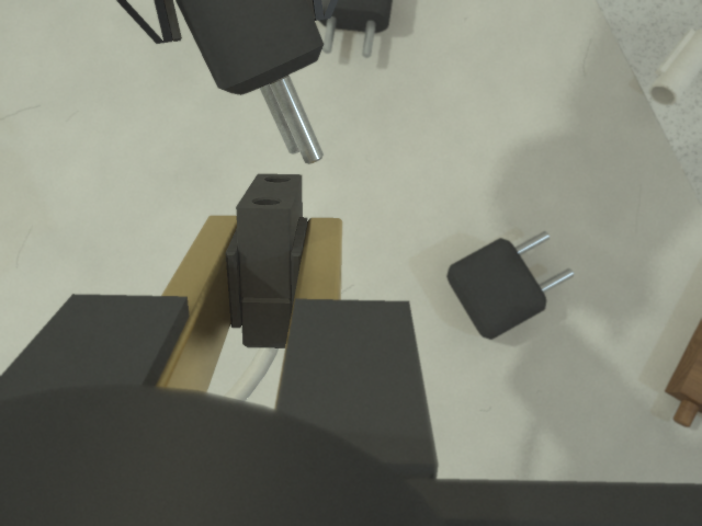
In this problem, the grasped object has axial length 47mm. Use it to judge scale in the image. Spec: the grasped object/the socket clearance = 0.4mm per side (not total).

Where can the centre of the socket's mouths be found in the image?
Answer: x=272, y=189
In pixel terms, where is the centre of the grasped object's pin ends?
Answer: x=306, y=155
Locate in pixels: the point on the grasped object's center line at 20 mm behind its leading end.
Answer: x=267, y=69
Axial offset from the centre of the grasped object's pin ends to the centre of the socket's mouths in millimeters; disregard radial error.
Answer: 6.2 mm
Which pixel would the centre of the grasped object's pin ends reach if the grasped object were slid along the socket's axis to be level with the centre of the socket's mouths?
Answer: x=306, y=182
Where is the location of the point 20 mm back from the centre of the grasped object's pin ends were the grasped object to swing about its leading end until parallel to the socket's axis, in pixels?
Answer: x=305, y=61
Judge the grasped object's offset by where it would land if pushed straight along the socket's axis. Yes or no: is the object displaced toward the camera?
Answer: No
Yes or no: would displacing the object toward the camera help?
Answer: Yes
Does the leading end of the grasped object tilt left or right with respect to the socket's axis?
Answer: right
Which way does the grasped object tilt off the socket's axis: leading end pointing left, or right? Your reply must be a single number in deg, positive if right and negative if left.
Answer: 24
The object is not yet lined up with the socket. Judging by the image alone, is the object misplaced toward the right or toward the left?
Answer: Toward the right
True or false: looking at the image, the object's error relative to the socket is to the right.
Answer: True
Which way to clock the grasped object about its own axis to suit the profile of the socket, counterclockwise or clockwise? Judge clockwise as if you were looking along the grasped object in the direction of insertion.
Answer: clockwise
